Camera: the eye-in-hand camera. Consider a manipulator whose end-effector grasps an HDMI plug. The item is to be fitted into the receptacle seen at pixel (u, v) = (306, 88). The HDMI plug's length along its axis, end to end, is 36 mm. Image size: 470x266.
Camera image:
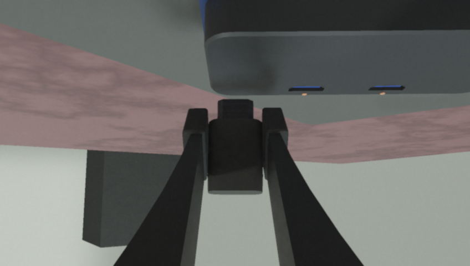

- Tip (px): (235, 100)
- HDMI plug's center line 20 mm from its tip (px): (235, 150)
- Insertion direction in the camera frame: [-0.01, -0.96, 0.27]
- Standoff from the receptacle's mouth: 6 mm
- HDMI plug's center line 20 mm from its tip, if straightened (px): (236, 150)
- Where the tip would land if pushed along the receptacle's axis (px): (235, 86)
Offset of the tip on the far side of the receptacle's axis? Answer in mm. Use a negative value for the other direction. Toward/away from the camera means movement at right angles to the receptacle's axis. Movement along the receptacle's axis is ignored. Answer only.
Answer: -6
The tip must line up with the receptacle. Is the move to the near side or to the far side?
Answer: Far side
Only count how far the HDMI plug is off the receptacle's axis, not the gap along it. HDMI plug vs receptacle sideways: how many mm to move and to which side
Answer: 28 mm, right
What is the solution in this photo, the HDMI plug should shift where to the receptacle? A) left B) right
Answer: B
